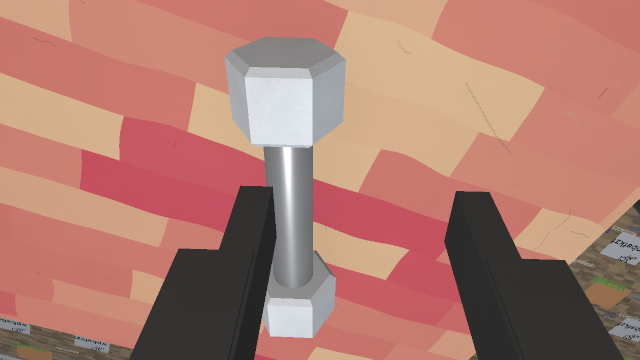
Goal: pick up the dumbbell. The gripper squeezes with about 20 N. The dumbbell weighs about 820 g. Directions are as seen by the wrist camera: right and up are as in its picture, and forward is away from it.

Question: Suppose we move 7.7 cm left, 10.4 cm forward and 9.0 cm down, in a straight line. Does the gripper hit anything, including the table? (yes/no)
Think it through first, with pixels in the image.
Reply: Path of the gripper's tip: (361, 213) to (217, 348)
Height above the table: 8.1 cm to 5.1 cm
Nothing is in the way.
Answer: no

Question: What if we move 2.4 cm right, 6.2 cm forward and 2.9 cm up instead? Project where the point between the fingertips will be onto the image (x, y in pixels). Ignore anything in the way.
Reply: (397, 145)

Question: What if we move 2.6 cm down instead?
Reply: (361, 285)
